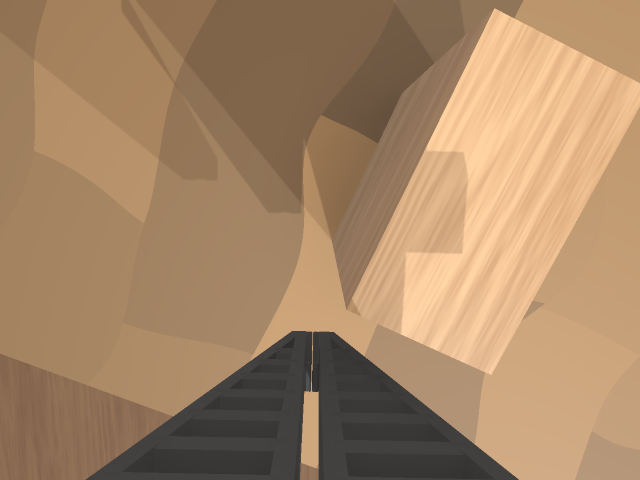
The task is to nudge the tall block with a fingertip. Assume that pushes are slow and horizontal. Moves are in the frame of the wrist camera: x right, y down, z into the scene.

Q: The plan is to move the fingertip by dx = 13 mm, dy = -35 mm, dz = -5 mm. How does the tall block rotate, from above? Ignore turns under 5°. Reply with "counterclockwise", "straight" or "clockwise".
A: clockwise
